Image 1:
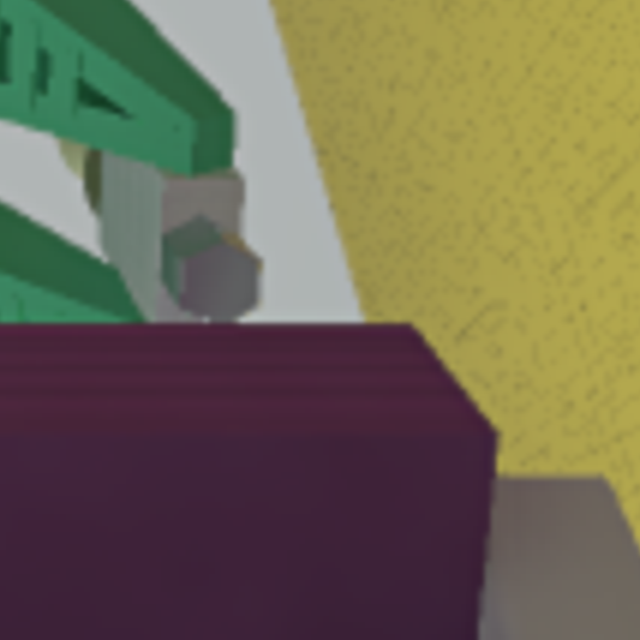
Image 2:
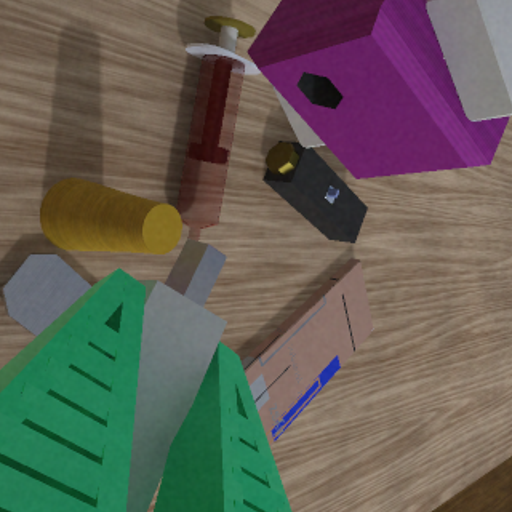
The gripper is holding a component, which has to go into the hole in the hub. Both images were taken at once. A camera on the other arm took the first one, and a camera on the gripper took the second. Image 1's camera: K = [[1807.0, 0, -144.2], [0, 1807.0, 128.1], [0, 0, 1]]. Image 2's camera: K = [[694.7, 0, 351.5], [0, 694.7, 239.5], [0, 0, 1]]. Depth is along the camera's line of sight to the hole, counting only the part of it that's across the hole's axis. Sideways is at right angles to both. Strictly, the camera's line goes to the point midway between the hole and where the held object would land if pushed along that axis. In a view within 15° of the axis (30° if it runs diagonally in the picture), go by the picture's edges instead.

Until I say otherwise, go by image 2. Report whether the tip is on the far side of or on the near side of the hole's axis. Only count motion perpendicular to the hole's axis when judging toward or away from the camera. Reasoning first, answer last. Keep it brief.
Image 2: tip at (206, 250), hole at (319, 91)
Image 1: tip at (220, 285), hole at (209, 454)
Let g be the gap along the axis, d the offset away from image 2's camera, and s the offset to the right in image 2
s ≈ -2.4 mm
In image 2 it looks 27.4 mm out along the axis: 0.82 g + 0.57 d + 0.01 s = 27.4
In image 1 it looks 10.9 mm out along the axis: 0.47 g - 0.7 d - 0.53 s = 10.9
Solving: g = 29.3 mm, d = 5.9 mm
Final answer: Far side
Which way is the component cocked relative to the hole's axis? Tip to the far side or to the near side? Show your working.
Tip at (206, 250)
20 mm back along its center line: (142, 382)
If it were straight, that would be at (130, 376)
The difference has a component of 1.0 px to the far side
At about 1.08 px/mm, that's 1.0 / 1.08 = 0.9 mm
Its back end leans asin(0.9 / 20) = 3° that way, so its tip points to the near side
Final answer: Near side
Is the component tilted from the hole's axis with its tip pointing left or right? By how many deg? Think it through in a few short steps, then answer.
Tip at (206, 250)
20 mm back along its center line: (142, 382)
If it were straight, that would be at (130, 376)
The difference has a component of 12.8 px right
At about 7.78 px/mm, that's 12.8 / 7.78 = 1.6 mm
Its back end leans asin(1.6 / 20) = 5° that way, so its tip points left
Final answer: 5 degrees left
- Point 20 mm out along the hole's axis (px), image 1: (154, 322)
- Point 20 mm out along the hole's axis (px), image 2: (260, 193)
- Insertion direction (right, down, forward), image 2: [0.40, -0.81, 0.43]
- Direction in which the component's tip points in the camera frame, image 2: [0.34, -0.86, 0.37]
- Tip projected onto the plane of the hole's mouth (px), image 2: (295, 101)
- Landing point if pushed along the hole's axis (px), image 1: (319, 468)
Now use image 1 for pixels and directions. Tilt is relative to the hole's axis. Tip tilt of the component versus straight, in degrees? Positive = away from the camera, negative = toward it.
-5°
